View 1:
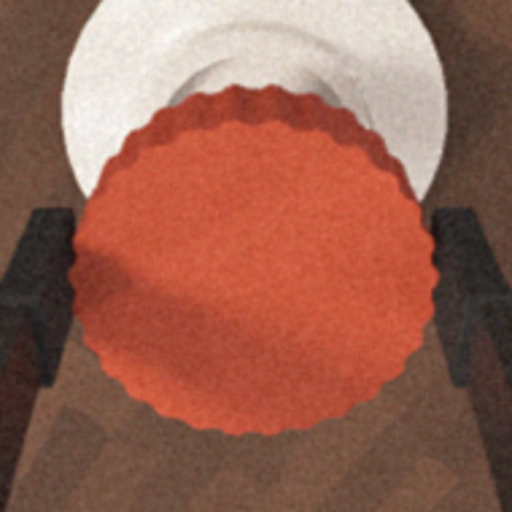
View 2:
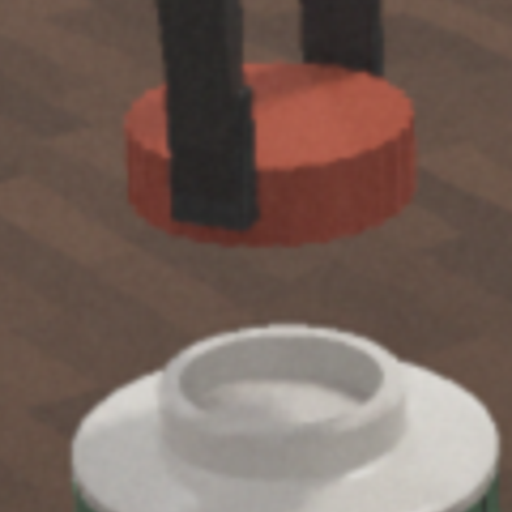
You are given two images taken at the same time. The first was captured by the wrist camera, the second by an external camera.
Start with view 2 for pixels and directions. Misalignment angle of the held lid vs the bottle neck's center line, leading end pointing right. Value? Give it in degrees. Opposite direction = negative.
0

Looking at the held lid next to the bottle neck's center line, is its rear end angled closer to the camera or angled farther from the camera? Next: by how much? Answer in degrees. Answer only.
0 deg

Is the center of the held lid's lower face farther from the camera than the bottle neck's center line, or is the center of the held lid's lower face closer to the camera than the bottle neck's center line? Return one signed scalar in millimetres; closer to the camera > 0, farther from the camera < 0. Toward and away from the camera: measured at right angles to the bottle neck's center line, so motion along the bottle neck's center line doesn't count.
0
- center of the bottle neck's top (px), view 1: [254, 149]
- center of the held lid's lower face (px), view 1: [253, 243]
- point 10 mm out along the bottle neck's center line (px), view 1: [254, 168]
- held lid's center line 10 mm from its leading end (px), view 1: [253, 274]
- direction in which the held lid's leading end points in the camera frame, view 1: [0.00, -0.51, 0.86]
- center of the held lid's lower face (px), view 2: [272, 189]
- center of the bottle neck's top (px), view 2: [280, 378]
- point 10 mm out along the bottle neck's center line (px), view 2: [278, 332]
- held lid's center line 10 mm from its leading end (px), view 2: [269, 142]
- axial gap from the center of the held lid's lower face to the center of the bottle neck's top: 41 mm
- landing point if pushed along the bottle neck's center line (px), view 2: [280, 377]
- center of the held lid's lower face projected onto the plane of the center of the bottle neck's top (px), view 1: [254, 149]
